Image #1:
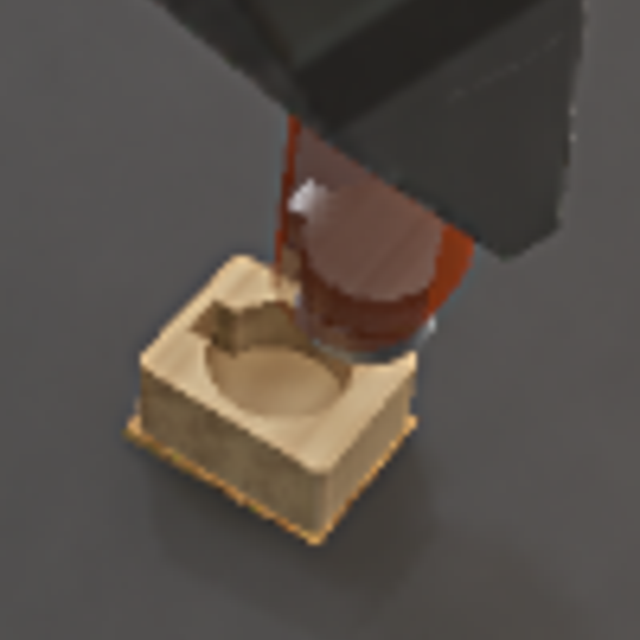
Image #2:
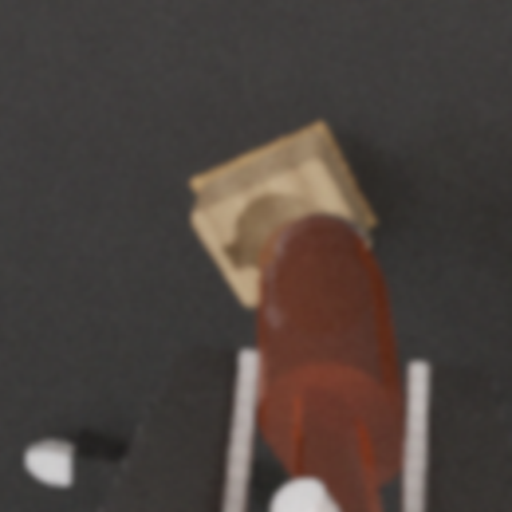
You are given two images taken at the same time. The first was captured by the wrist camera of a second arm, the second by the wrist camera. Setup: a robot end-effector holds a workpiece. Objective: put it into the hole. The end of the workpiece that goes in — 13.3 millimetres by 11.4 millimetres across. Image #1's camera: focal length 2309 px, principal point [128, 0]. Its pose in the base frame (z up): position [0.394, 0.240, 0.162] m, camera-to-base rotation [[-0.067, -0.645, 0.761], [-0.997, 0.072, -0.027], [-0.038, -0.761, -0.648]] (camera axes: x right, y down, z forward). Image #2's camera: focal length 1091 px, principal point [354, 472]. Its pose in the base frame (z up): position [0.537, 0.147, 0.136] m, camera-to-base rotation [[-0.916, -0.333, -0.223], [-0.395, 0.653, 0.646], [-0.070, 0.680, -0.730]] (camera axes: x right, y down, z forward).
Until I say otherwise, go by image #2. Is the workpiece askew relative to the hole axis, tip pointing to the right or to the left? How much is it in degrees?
4° left
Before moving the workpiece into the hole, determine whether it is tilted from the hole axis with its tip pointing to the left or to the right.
left
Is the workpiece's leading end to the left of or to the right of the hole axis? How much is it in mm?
5.3 mm right
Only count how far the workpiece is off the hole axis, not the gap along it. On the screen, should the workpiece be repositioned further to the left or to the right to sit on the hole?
It should be repositioned further to the left.
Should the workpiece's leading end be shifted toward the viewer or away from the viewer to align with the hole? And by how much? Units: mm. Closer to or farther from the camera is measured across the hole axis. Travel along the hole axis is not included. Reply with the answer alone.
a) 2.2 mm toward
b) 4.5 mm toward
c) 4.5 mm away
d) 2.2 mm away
c
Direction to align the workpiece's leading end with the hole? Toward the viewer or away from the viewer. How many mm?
4.5 mm away
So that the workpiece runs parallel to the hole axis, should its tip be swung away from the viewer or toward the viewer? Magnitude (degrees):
2° away
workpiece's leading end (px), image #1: [364, 310]
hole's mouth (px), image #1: [279, 359]
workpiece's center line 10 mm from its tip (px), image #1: [376, 236]
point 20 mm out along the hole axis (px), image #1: [295, 202]
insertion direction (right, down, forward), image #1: [-0.02, 0.73, 0.68]
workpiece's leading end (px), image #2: [322, 250]
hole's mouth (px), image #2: [281, 236]
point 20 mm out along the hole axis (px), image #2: [272, 319]
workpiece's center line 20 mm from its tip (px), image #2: [328, 348]
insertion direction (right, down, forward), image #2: [0.00, -0.66, 0.75]
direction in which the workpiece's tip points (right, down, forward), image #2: [-0.06, -0.68, 0.73]
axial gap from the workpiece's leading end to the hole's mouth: 10.6 mm
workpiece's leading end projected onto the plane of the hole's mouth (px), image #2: [324, 209]
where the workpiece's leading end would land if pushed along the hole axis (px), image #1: [353, 391]
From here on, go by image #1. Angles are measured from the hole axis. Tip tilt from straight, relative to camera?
4° away from the camera.
